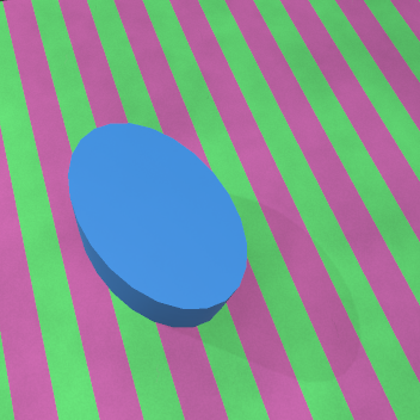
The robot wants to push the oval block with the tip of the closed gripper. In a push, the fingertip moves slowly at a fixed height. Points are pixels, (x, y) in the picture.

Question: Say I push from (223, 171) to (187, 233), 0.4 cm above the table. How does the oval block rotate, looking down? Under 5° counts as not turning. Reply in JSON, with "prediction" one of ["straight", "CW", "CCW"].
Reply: {"prediction": "CW"}
